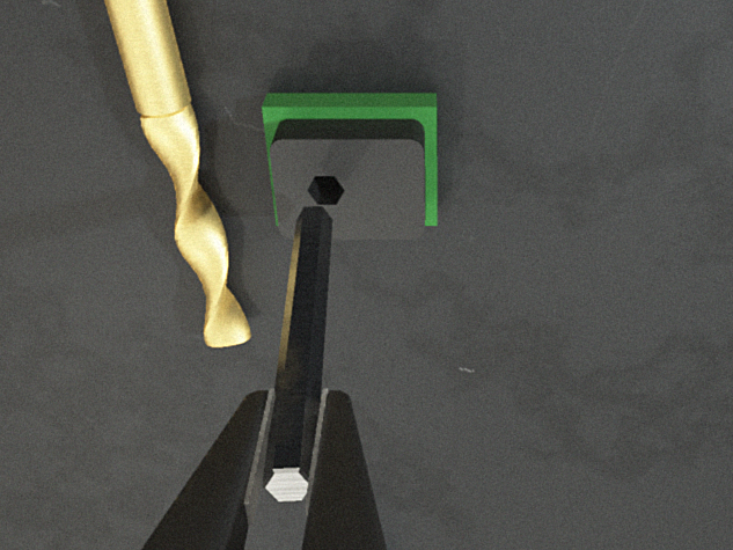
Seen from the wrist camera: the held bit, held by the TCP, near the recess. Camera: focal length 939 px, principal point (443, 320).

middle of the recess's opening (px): (325, 190)
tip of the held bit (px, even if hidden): (314, 219)
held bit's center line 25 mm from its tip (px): (307, 295)
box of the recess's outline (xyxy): [308, 175, 343, 204]
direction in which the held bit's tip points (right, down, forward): [-0.06, -0.59, 0.80]
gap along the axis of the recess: 8.1 mm
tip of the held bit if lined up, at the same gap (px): (321, 211)
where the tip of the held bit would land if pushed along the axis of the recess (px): (319, 198)
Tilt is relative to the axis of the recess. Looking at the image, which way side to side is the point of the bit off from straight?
Left
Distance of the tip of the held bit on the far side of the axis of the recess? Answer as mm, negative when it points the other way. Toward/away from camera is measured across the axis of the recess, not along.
+2.0
